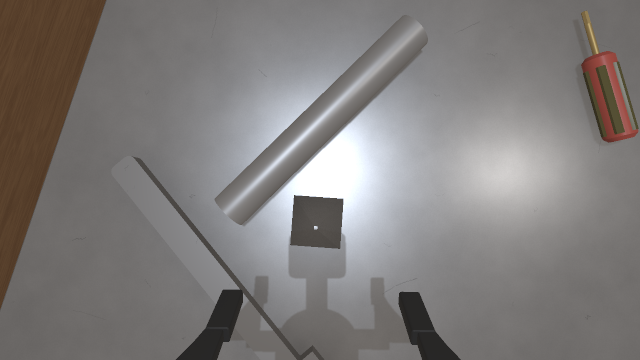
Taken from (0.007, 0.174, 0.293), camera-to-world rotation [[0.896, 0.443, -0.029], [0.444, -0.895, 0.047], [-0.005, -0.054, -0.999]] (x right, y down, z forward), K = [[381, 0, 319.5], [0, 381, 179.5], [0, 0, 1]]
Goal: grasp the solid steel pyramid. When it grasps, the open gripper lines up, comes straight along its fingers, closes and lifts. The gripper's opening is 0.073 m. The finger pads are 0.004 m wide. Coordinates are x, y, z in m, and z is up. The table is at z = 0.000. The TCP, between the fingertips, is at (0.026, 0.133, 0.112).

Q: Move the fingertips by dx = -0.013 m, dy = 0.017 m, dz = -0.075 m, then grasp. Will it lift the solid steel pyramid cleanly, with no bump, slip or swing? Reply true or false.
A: true

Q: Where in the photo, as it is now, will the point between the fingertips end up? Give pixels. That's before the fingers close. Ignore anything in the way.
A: (314, 237)

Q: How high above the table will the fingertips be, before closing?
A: 0.037 m
